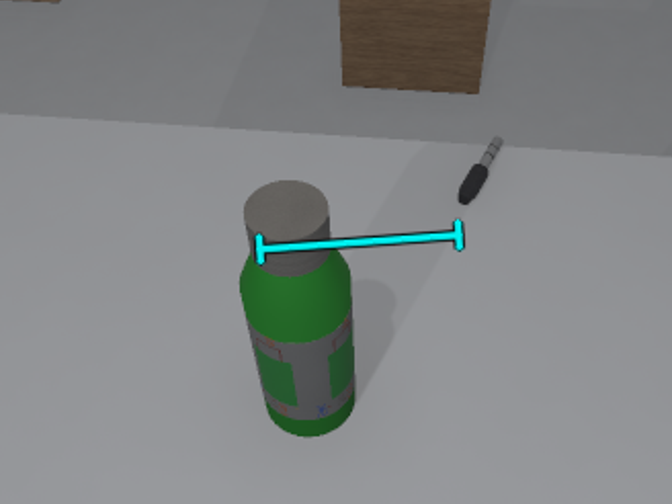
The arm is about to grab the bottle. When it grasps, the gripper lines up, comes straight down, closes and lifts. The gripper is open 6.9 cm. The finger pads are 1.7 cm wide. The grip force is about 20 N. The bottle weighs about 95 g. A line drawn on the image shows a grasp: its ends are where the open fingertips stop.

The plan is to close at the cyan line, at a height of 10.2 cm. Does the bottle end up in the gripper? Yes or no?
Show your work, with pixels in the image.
Open fingertips: (259, 249) and (458, 235)
Way in: a finger hits the bottle at (252, 198).
Answer: No
